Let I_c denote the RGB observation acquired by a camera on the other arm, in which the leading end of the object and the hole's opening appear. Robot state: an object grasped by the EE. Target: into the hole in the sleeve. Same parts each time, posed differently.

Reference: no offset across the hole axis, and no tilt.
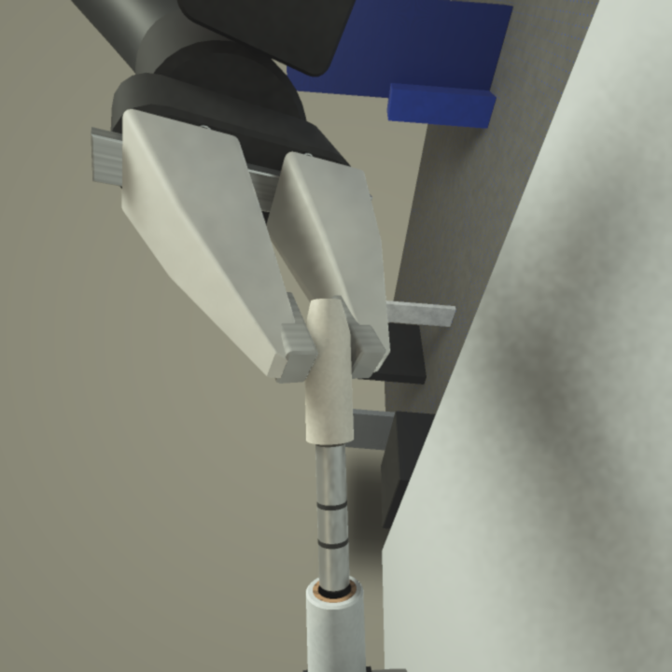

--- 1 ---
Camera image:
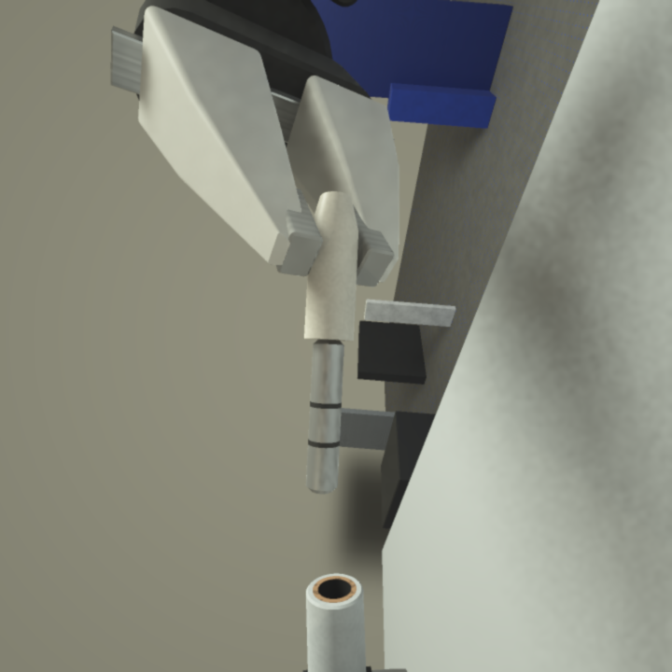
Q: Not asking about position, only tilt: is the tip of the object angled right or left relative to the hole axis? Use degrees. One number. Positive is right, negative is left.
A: -5
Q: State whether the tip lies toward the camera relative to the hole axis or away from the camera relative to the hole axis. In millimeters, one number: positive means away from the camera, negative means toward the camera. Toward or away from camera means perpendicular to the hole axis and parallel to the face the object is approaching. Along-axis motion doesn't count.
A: -4
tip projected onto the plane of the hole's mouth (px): (324, 602)
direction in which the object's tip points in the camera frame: [-0.05, 1.00, -0.06]

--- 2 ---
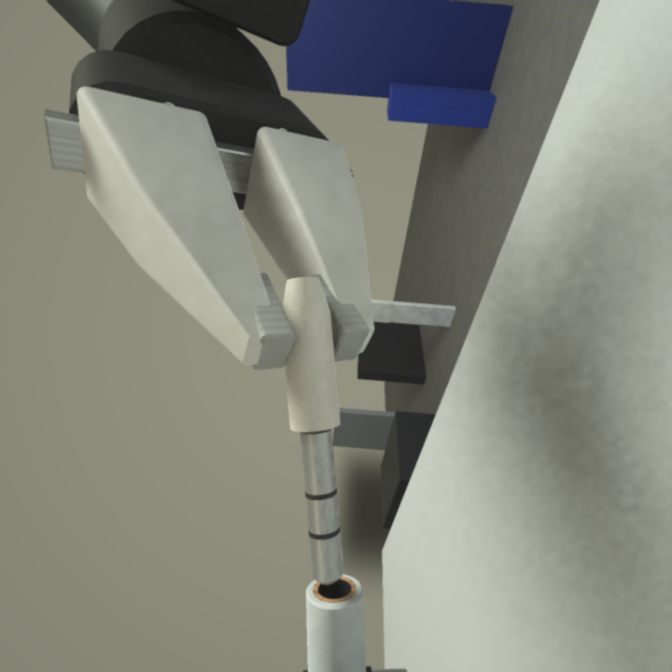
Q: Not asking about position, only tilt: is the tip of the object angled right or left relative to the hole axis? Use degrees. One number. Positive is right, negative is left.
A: 3
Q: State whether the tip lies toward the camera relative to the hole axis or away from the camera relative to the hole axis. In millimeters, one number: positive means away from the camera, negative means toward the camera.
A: -3
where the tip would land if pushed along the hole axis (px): (328, 599)
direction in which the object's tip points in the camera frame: [0.09, 1.00, -0.03]

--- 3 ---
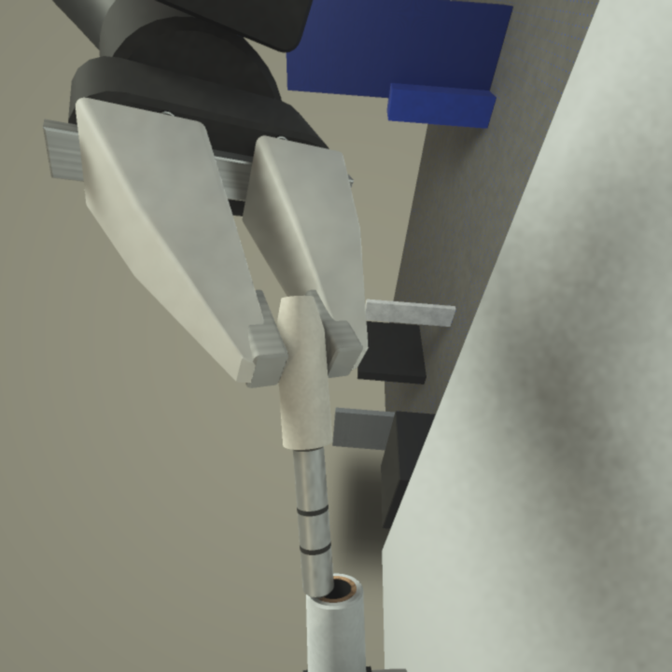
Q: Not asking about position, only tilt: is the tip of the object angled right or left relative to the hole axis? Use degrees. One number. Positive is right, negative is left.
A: 3
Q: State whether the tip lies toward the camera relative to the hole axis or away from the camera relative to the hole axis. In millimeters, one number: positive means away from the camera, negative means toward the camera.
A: -2
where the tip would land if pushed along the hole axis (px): (318, 594)
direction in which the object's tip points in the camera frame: [0.07, 1.00, -0.02]

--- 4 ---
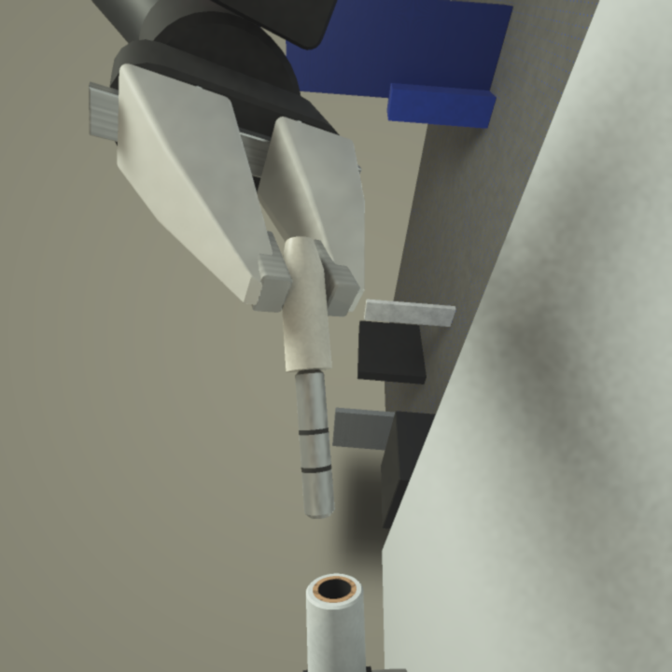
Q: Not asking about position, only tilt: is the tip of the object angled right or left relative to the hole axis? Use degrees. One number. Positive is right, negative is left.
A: 3
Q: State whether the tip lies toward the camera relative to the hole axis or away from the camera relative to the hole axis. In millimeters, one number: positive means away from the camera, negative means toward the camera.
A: -1
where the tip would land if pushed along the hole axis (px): (322, 593)
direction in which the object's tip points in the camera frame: [0.09, 0.98, -0.16]

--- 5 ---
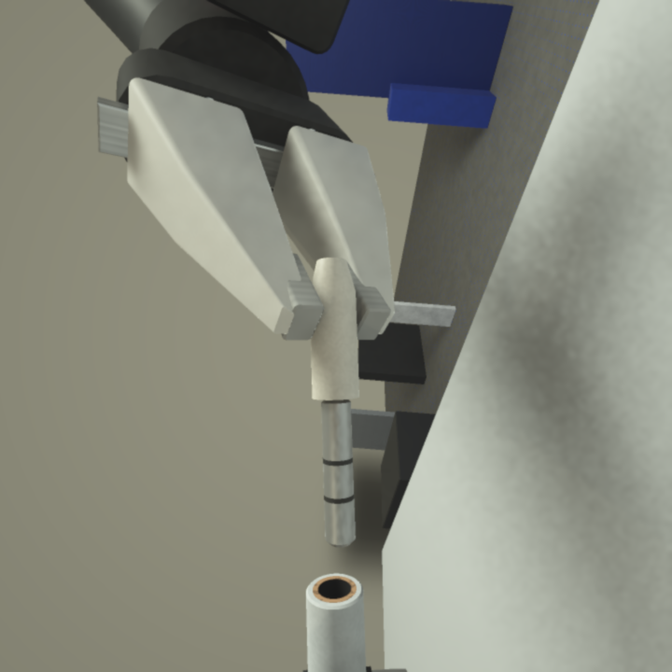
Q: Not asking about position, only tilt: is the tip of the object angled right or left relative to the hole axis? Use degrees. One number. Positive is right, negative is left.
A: 0
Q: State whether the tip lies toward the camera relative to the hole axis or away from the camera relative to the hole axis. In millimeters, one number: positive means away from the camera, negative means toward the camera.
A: 0
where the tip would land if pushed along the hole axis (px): (341, 588)
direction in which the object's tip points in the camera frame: [0.03, 1.00, -0.07]

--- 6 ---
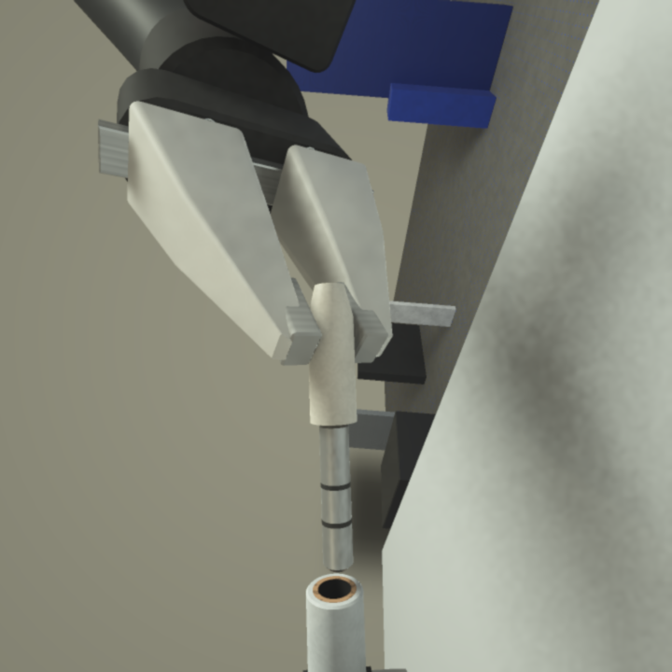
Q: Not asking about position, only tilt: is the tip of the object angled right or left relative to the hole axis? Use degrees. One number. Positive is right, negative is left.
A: 0
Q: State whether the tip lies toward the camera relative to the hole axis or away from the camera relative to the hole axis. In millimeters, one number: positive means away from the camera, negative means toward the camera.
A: 1
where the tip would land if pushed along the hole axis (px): (338, 586)
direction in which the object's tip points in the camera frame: [0.03, 1.00, -0.07]

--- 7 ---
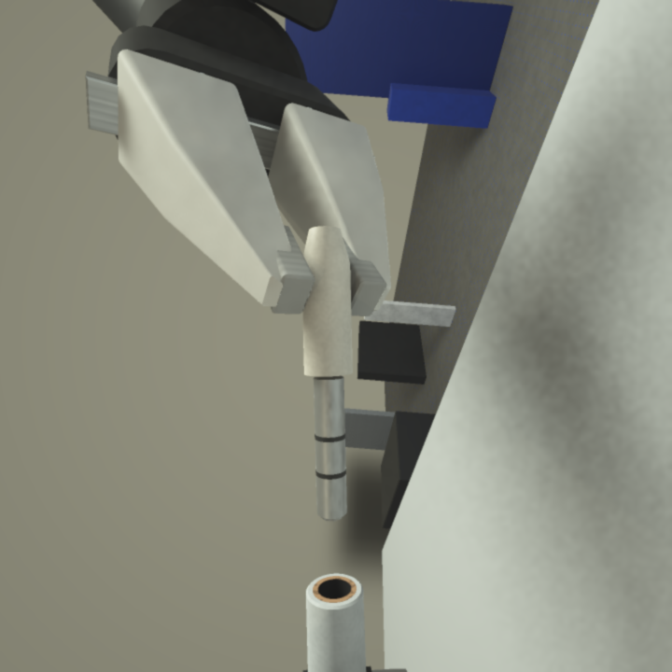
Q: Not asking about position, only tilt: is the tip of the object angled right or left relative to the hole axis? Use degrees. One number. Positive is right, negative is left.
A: 0
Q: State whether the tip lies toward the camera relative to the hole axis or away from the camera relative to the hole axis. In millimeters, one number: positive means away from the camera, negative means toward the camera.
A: 0
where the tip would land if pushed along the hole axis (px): (334, 588)
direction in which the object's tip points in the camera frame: [0.02, 1.00, 0.02]
